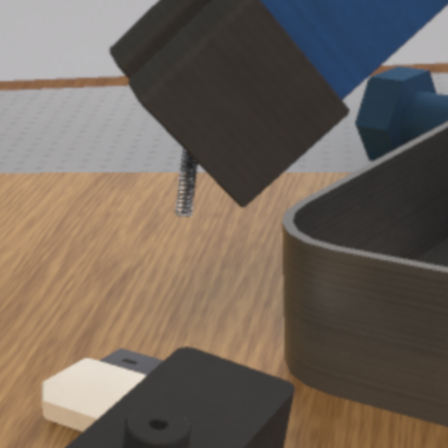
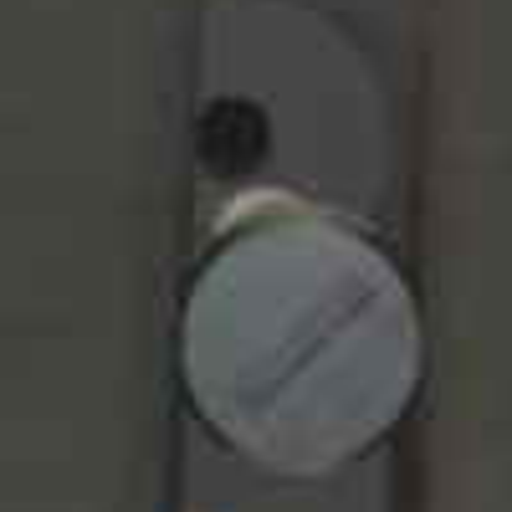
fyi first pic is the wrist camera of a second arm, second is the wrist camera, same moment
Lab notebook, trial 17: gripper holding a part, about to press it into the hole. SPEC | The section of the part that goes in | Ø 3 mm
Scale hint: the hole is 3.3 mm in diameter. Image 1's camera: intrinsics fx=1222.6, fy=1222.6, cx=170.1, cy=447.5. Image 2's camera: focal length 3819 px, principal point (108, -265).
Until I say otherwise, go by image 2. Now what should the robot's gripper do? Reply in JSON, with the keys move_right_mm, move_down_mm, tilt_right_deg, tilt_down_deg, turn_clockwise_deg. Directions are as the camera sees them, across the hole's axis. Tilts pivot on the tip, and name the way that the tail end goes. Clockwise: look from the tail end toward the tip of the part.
{"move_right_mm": 0.0, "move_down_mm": -0.1, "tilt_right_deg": 0, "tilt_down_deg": 0, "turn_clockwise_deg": 0}
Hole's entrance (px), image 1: (158, 424)
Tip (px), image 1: (183, 214)
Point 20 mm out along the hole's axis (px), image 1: (169, 330)
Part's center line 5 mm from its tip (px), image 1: (186, 186)
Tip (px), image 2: (265, 238)
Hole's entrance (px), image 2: (232, 139)
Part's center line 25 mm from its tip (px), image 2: (300, 340)
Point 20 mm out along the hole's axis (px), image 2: (246, 177)
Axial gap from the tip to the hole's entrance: 42.2 mm
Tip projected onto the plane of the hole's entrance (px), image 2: (231, 140)
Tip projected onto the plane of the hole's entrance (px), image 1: (158, 424)
